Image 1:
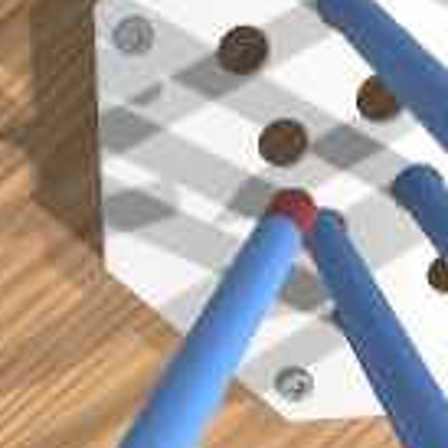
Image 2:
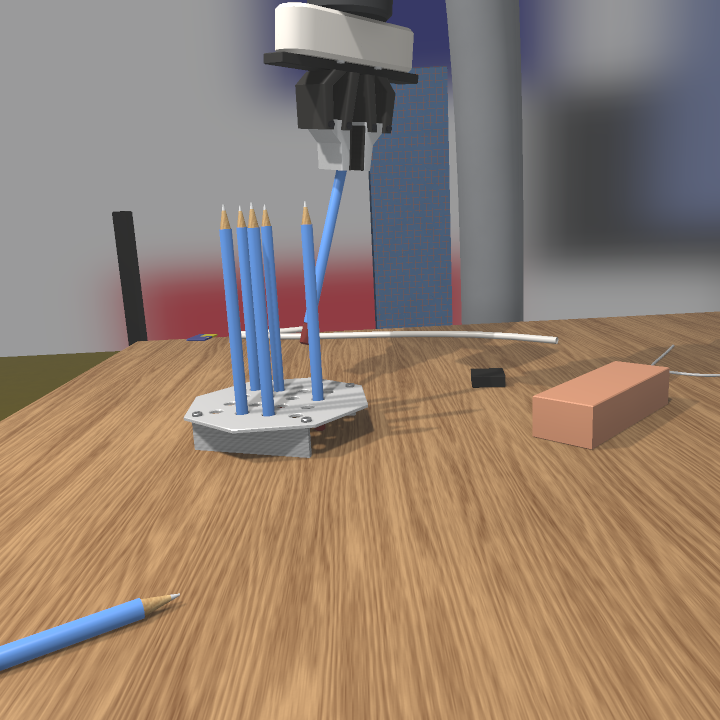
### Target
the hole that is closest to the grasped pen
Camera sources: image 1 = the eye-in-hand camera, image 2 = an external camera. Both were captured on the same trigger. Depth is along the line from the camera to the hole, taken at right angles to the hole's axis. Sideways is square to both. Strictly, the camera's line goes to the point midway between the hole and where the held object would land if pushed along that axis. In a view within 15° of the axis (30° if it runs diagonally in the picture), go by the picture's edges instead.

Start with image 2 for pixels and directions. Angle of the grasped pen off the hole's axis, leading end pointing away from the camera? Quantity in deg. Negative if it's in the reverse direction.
-13.5
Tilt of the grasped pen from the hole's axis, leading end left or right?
Left
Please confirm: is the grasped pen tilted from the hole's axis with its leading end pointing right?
No
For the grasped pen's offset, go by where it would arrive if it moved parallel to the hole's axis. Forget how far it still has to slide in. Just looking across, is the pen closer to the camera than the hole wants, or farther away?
farther away
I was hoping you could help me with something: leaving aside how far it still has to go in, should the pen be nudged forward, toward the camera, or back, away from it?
forward
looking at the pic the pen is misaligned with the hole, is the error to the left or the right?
to the right
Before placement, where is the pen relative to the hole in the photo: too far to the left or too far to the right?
It's too far to the right.
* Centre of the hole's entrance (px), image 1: (283, 144)
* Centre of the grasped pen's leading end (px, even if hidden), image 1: (294, 208)
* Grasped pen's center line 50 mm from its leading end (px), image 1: (218, 339)
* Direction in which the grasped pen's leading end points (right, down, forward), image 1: [0.35, -0.39, 0.85]
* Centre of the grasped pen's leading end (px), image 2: (304, 344)
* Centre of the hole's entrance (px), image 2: (303, 390)
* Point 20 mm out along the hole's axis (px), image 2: (301, 361)
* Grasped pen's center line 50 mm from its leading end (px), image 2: (320, 271)
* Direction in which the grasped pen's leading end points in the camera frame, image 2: [-0.21, 0.98, -0.04]
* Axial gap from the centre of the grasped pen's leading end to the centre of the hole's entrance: 31.0 mm
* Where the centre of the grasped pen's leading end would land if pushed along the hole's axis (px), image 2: (307, 389)
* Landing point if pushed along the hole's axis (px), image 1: (260, 144)
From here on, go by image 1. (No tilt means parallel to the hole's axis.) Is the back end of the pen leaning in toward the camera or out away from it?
toward
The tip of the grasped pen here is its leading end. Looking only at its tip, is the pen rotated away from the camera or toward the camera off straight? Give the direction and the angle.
Away from the camera, 11.5°
